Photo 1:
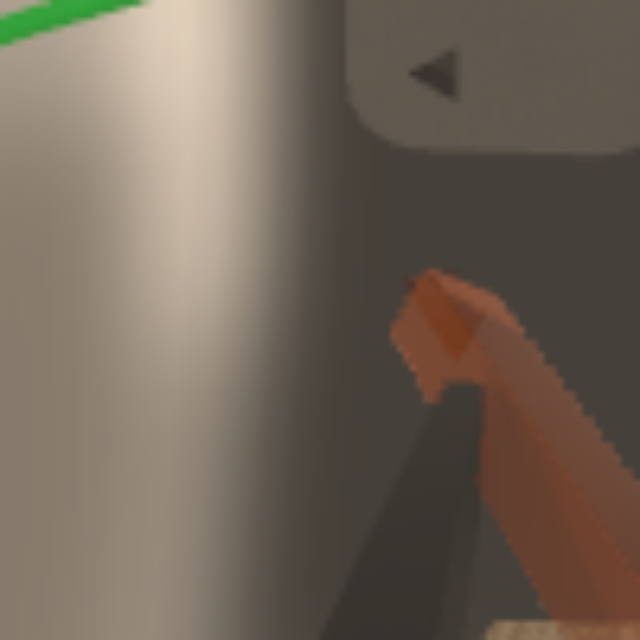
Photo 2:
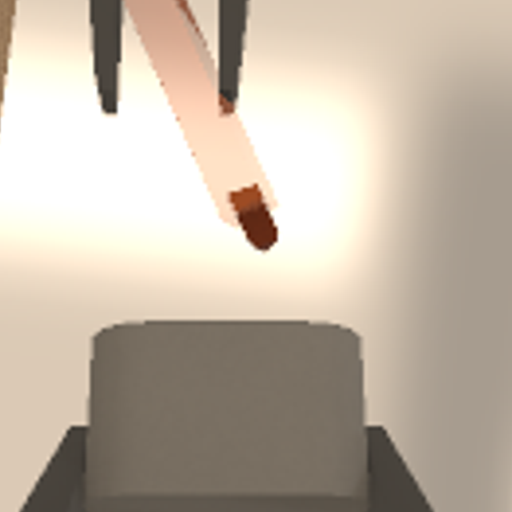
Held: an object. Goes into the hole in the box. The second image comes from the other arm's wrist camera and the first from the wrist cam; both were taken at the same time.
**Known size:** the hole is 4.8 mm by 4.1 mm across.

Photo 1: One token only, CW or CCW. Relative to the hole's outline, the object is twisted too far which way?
CW
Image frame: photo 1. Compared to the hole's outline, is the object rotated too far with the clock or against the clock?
with
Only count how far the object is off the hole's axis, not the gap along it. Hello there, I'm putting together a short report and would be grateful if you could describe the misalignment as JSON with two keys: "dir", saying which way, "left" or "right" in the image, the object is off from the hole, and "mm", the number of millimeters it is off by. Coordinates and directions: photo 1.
{"dir": "right", "mm": 3}
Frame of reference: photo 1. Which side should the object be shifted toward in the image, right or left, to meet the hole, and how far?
Left, 3 mm
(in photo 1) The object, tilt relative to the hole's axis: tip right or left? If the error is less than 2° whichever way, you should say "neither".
Left
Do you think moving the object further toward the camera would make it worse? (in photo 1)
No
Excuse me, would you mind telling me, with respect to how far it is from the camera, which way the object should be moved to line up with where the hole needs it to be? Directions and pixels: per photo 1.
Nearer the camera
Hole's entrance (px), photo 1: x=440, y=74
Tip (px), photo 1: x=425, y=285
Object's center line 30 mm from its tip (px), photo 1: x=568, y=504
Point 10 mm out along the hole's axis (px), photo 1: x=427, y=118
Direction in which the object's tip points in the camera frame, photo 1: [-0.38, -0.31, 0.87]
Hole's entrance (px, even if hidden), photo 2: x=278, y=376
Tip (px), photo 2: x=266, y=247
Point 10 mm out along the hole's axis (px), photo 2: x=277, y=289
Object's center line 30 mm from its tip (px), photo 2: x=179, y=53
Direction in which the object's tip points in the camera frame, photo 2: [0.37, 0.85, -0.38]
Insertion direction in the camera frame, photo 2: [0.00, 0.92, -0.40]
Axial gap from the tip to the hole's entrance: 19 mm
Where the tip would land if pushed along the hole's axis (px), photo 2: x=268, y=399
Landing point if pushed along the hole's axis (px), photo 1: x=449, y=183
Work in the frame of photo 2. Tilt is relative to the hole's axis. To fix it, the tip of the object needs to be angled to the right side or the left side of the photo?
It needs to be angled to the left side.
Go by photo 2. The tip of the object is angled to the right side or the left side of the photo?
It is angled to the right side.
